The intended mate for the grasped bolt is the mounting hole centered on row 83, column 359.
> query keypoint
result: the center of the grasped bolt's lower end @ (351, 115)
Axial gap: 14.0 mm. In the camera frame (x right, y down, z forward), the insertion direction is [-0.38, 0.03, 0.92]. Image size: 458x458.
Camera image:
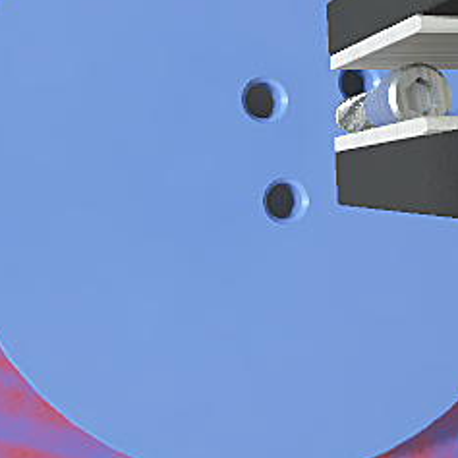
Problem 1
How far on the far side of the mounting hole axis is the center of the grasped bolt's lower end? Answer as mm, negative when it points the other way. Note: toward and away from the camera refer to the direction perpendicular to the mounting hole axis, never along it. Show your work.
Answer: Tip at (351, 115), mounting hole at (359, 83)
Gap along the axis ≈ 14.0 mm
Pushed straight in, it lands at (324, 123)
Its miss has a component of 45.9 px towards the camera
Scale that way ≈ 5.32 px/mm
Offset = 45.9 / 5.32 = 8.6 mm
Answer: -8.6
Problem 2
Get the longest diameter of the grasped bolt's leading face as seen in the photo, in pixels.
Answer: 36 px
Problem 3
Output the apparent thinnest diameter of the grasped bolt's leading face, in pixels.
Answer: 33 px
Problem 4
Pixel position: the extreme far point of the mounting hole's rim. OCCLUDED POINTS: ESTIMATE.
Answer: (375, 78)
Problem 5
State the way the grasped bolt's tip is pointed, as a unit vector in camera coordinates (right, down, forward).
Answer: [-0.38, 0.03, 0.92]
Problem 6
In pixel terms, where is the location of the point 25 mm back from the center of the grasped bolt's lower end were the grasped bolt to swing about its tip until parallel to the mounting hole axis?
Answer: (414, 98)
